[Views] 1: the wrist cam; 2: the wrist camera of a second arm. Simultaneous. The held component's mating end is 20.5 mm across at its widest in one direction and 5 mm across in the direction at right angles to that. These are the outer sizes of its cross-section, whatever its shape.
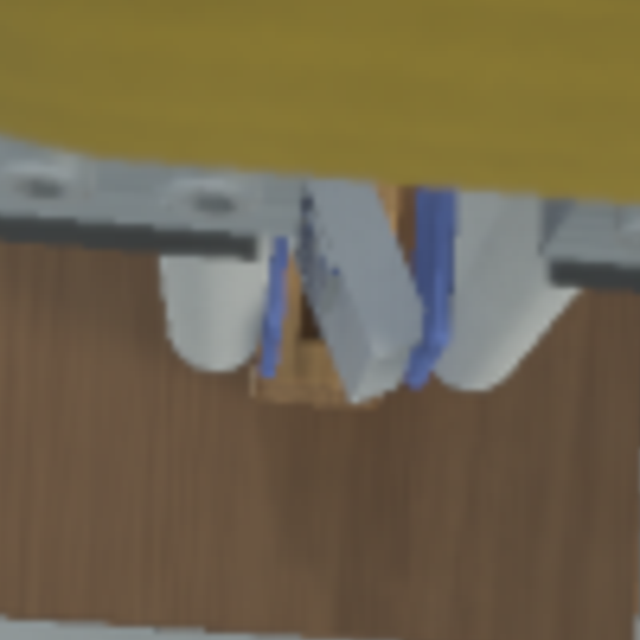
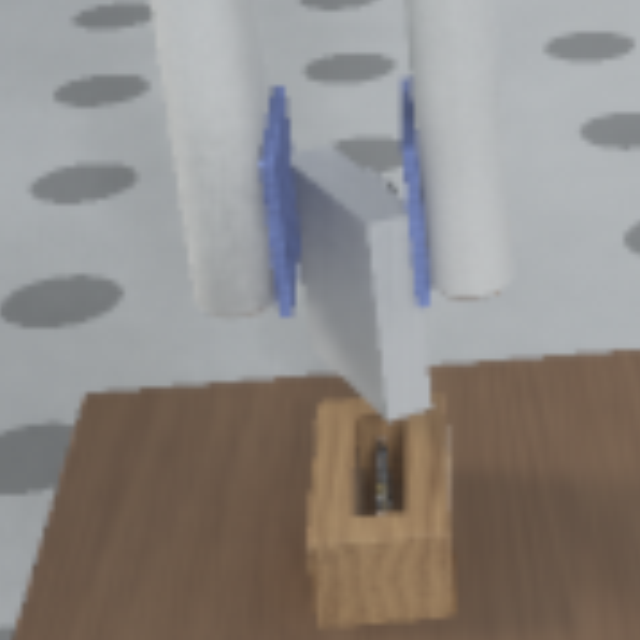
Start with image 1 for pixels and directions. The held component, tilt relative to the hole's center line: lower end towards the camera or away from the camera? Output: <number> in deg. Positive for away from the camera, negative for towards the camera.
0
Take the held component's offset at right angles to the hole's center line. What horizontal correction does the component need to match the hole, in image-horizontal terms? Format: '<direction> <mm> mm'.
left 2.1 mm
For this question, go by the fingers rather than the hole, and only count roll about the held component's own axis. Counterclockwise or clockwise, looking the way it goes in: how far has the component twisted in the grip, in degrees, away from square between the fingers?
counterclockwise, 25 degrees
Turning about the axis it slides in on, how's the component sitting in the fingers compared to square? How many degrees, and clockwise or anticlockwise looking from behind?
25 degrees anticlockwise
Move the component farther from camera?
Yes
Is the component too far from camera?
No
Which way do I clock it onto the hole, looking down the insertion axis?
Clockwise
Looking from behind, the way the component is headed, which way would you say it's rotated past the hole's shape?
Counterclockwise.
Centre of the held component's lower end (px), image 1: (336, 304)
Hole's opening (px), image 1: (330, 247)
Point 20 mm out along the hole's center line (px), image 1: (346, 176)
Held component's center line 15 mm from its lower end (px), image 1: (349, 256)
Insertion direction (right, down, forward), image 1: [-0.07, 0.10, 0.99]
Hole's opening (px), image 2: (379, 461)
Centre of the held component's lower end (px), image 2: (369, 378)
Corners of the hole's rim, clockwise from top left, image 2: (355, 415), (405, 411), (406, 512), (351, 517)
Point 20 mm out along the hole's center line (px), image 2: (361, 290)
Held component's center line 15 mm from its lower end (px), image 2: (355, 251)
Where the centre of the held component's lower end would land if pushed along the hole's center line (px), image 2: (374, 425)
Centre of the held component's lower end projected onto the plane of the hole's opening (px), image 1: (331, 320)
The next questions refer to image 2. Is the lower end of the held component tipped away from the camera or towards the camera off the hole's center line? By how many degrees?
0°
